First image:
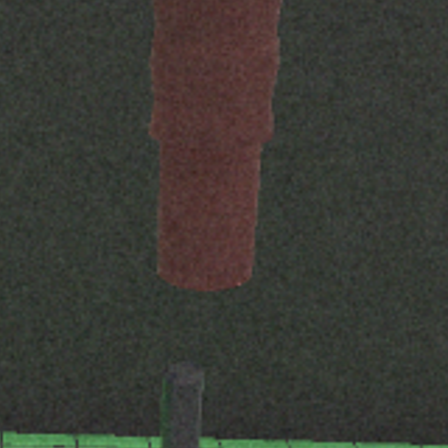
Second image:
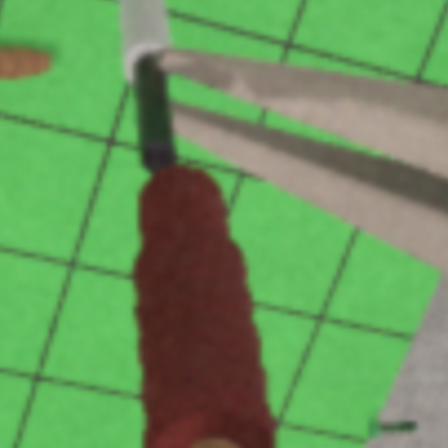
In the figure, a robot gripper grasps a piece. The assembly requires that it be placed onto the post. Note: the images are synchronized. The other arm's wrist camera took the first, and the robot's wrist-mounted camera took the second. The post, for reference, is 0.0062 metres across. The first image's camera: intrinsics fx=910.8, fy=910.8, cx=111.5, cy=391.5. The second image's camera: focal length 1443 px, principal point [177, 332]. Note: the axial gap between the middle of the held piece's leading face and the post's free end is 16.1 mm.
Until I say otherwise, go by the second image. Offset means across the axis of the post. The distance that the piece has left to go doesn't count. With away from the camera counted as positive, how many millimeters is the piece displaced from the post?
-1.3 mm
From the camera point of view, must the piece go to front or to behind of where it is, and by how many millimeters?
To behind, 1.3 mm
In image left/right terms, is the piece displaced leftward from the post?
No
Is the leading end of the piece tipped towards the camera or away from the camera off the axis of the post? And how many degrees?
0°
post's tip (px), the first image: [182, 369]
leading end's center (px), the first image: [204, 273]
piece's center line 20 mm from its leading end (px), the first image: [211, 128]
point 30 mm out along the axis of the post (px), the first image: [189, 172]
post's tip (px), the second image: [158, 160]
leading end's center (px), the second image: [180, 202]
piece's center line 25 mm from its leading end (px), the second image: [192, 296]
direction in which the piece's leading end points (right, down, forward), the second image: [-0.06, -0.58, 0.82]
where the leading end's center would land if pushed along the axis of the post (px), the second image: [174, 151]
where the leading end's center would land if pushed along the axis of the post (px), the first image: [199, 374]
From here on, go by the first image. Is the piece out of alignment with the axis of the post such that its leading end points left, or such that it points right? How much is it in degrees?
0°
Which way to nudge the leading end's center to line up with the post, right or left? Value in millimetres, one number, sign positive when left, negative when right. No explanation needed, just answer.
2.6
